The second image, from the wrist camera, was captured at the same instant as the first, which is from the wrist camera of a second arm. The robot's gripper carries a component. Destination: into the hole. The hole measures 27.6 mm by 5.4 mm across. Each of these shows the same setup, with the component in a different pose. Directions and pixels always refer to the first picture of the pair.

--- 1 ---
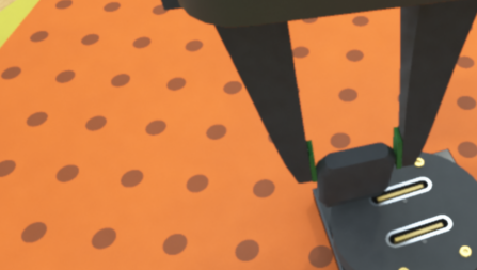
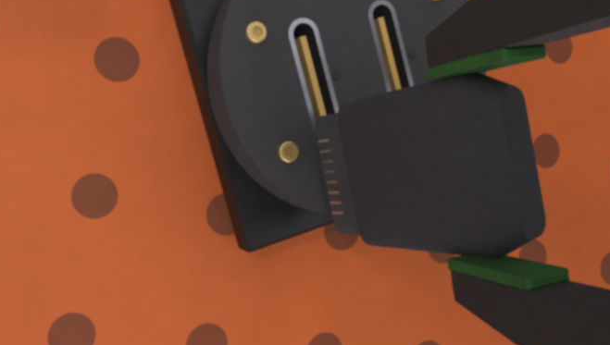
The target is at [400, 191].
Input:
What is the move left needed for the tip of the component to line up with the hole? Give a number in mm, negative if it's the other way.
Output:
-21.4
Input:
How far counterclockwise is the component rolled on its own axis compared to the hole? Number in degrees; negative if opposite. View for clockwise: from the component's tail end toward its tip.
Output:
-4.4
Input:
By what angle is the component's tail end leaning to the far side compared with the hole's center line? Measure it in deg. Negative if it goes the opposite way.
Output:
-12.7
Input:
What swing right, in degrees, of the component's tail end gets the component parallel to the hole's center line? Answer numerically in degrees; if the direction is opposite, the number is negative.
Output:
-4.2

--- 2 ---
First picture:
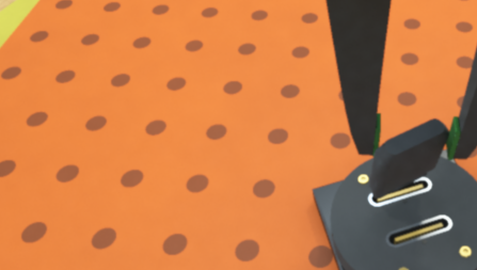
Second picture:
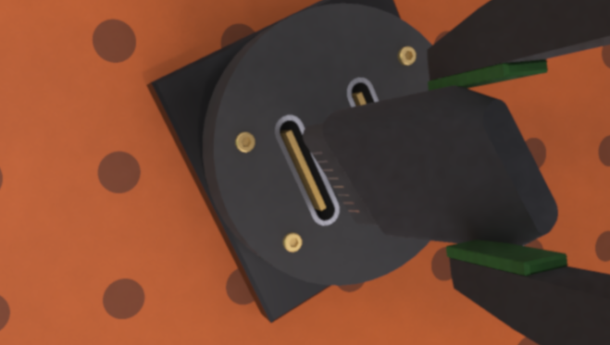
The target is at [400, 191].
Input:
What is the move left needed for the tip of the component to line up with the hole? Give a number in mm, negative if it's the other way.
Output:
-0.4
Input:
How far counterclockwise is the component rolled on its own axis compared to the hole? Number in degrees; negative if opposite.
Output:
+9.5
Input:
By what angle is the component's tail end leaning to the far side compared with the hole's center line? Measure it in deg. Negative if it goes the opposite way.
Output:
-11.6
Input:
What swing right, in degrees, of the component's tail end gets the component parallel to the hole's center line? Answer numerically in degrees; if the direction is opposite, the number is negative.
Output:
-5.6

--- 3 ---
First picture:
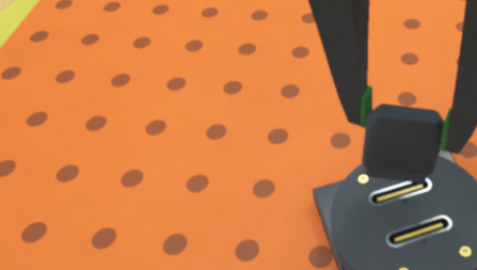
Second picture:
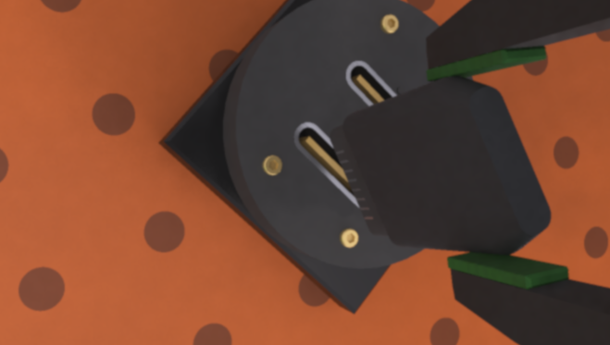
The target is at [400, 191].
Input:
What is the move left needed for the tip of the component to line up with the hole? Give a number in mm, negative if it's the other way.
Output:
-2.7
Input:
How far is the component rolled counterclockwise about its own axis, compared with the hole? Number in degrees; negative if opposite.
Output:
-25.4
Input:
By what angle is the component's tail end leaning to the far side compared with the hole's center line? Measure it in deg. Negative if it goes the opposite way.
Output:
-2.7
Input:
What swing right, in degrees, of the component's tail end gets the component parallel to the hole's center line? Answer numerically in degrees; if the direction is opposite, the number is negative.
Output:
-5.0

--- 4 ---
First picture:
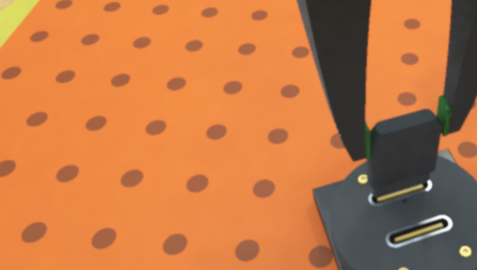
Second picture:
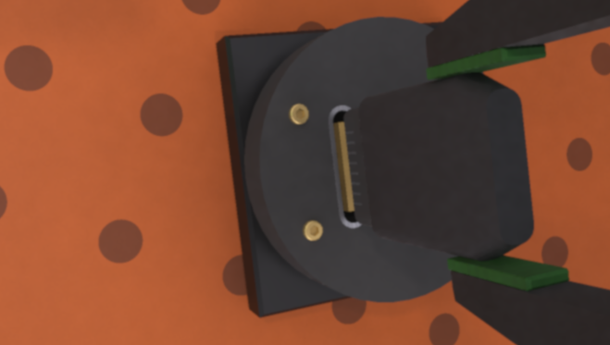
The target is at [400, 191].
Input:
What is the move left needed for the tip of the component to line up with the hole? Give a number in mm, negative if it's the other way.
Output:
0.0
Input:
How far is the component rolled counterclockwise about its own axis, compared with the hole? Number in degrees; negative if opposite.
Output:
0.0
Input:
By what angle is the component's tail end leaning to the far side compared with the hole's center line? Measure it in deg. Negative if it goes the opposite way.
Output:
0.0
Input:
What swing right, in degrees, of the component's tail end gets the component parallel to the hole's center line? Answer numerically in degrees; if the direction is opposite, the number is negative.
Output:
0.0

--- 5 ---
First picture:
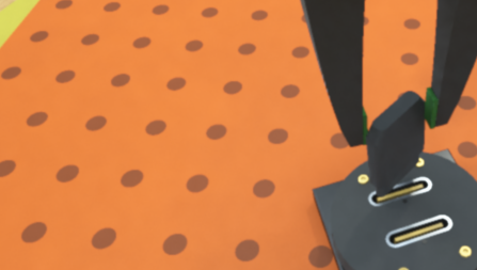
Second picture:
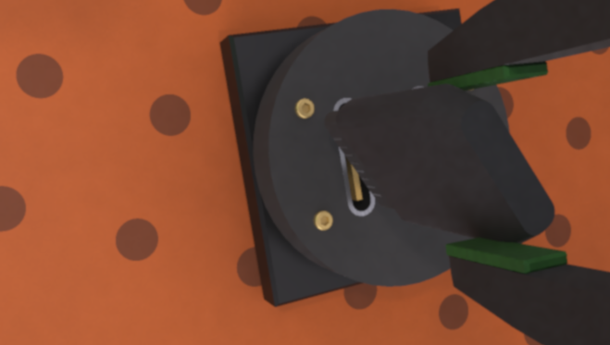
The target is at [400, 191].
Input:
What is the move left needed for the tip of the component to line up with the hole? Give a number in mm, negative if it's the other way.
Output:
-1.5
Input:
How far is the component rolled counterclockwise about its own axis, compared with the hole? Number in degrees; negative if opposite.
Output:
+28.6
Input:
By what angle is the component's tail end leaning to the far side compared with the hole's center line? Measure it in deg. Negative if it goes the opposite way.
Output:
+0.2
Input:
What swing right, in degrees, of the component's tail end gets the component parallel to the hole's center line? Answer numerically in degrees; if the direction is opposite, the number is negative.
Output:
+2.8
